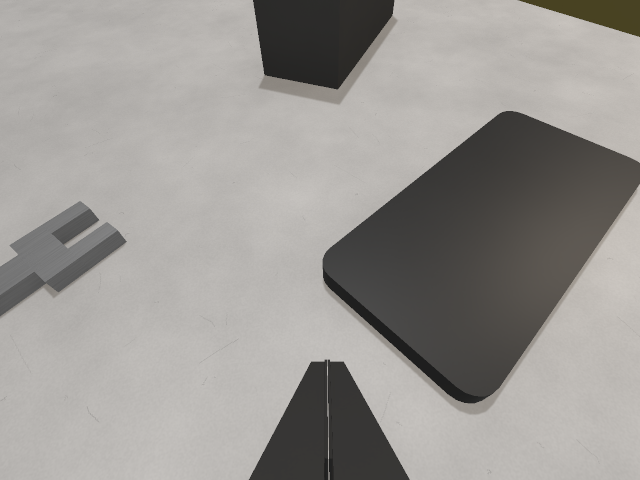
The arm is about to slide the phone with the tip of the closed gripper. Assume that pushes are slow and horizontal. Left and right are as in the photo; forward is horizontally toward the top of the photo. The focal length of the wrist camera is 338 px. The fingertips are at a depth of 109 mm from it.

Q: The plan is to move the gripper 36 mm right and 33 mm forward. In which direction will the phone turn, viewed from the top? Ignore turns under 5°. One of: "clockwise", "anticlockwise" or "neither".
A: neither

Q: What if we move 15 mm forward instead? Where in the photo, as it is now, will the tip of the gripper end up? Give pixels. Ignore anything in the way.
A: (326, 330)
